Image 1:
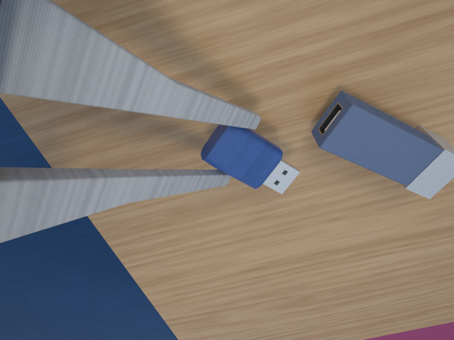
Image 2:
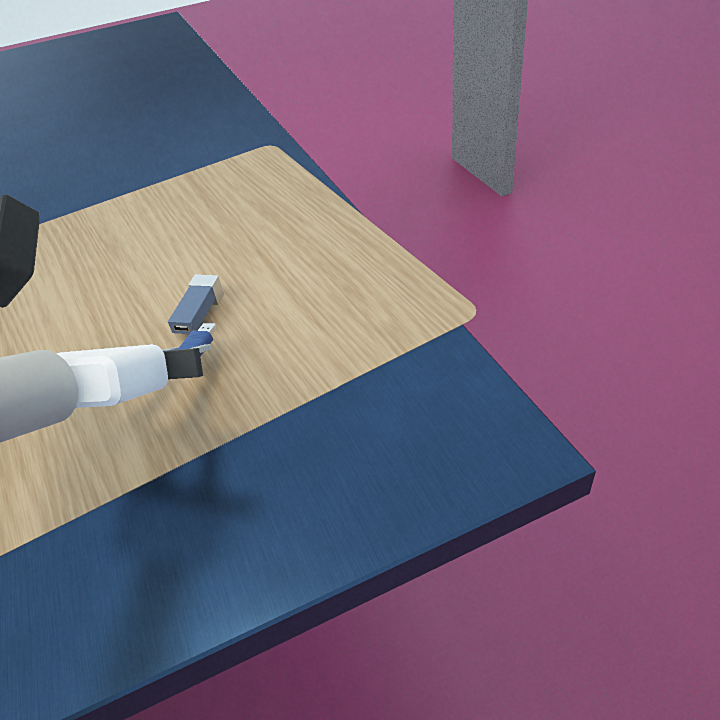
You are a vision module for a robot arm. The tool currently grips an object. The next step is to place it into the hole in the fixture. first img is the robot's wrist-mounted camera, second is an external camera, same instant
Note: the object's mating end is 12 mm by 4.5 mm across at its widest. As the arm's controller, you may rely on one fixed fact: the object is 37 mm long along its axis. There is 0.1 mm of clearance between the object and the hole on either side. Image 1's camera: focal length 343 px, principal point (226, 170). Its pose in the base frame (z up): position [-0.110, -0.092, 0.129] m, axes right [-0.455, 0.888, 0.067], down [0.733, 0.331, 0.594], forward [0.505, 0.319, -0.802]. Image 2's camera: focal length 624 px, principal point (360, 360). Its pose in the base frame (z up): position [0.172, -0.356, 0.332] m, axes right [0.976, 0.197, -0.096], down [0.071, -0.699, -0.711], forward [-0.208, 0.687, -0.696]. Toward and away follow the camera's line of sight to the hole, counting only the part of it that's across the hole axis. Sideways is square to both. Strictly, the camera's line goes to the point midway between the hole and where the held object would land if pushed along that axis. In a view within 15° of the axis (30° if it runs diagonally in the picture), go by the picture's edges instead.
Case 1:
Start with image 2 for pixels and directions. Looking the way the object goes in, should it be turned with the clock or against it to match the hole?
With it
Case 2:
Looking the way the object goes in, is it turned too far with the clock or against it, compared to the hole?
Against it
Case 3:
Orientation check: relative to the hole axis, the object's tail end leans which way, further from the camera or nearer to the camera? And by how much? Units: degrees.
5° further
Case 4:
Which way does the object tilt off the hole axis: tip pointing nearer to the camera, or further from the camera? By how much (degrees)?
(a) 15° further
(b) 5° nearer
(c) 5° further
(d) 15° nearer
b
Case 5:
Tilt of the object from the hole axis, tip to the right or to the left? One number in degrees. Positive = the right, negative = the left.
7
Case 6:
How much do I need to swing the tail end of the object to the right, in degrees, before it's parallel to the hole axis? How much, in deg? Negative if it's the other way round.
7
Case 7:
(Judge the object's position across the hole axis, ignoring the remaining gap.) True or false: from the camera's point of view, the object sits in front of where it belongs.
True
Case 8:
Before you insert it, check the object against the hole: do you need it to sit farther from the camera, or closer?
Farther
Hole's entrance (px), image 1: (330, 119)
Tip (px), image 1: (289, 180)
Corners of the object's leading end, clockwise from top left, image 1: (296, 167), (300, 172), (282, 194), (278, 189)
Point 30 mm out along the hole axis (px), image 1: (263, 87)
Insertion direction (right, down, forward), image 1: [0.89, 0.33, 0.32]
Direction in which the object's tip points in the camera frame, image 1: [0.81, 0.44, 0.40]
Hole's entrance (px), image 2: (181, 328)
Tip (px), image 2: (210, 325)
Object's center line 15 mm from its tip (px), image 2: (200, 337)
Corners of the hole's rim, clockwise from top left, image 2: (173, 325), (187, 326), (189, 330), (175, 329)
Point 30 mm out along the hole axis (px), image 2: (165, 353)
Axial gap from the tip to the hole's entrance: 2 mm
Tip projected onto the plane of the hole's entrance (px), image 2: (211, 323)
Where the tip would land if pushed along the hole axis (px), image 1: (293, 182)
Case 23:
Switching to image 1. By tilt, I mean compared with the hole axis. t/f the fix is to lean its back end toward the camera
false
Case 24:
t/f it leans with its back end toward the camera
true
